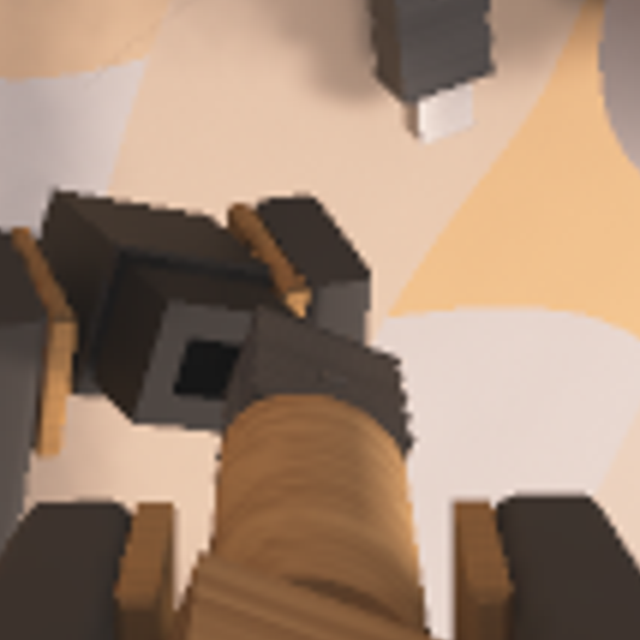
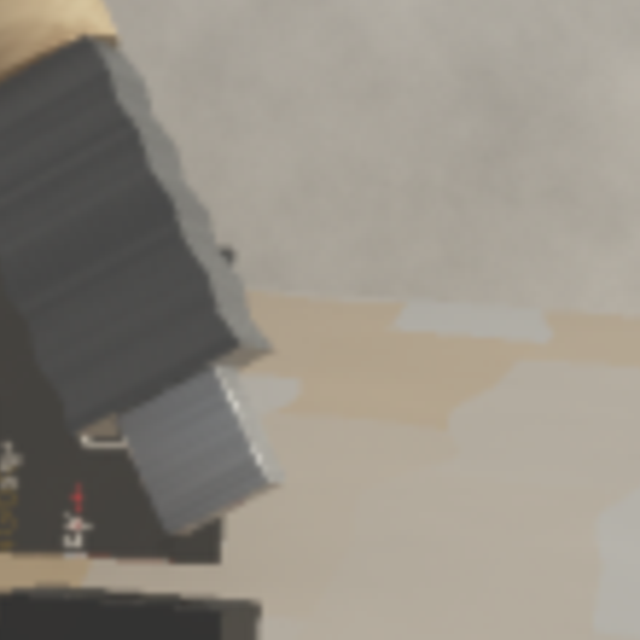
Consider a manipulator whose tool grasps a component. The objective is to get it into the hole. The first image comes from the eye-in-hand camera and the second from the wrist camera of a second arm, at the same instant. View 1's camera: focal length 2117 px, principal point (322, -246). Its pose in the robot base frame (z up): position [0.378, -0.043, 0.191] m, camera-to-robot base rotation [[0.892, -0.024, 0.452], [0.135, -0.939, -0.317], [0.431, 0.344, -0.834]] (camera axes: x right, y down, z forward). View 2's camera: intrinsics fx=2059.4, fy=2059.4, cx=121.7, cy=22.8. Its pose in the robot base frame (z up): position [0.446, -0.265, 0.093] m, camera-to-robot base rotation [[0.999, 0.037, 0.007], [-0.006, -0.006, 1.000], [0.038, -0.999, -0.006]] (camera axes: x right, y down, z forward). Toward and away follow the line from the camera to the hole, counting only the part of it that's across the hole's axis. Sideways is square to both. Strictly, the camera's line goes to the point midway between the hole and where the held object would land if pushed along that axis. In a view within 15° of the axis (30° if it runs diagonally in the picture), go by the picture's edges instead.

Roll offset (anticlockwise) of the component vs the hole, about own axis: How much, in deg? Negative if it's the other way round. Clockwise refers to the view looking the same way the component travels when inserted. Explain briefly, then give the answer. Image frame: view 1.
Across its tip, its midline runs from (271, 335) to (353, 366)
Matched to the hole, that would run from (270, 338) to (354, 363)
So it's rolled about 4° clockwise
So: -4
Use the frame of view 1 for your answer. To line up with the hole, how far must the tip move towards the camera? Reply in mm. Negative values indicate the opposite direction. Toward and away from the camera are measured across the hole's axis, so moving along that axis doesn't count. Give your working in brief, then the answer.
View 1: tip at (312, 350), hole at (221, 371)
View 2: tip at (228, 508), hole at (130, 596)
Let g be the gap along the axis, d the offset away from view 1's camera, and s the offset downward in view 1
s ≈ -6.0 mm
In view 1 it looks 4.5 mm out along the axis: 0.57 g + 0.82 d + 0.02 s = 4.5
In view 2 it looks 5.4 mm out along the axis: 1.0 g - 0.04 d - 0.05 s = 5.4
Solving: g = 5.2 mm, d = 2.0 mm
So: 2.0
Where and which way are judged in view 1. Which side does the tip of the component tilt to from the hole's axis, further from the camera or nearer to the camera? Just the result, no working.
further
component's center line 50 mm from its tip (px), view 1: (315, 590)
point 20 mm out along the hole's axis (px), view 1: (337, 476)
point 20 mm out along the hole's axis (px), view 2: (149, 250)
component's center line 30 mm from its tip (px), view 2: (27, 75)
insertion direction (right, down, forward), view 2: [-0.06, 0.98, -0.21]
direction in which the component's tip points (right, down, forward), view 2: [0.41, 0.85, -0.32]
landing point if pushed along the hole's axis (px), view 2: (224, 599)
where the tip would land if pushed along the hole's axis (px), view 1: (283, 326)
